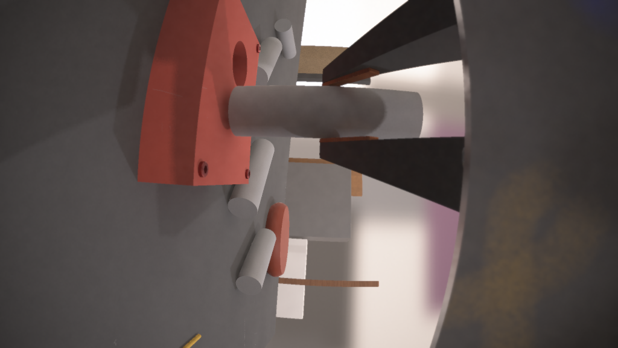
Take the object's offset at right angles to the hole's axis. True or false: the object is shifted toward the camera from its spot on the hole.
True
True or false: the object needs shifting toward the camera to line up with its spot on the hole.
False
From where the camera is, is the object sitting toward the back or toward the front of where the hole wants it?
front
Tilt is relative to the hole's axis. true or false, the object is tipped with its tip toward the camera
false
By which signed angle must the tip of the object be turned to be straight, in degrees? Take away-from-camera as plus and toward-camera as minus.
-2°
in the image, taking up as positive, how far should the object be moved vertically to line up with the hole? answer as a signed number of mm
+21.5 mm
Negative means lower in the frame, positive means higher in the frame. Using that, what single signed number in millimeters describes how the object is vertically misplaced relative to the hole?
-21.5 mm
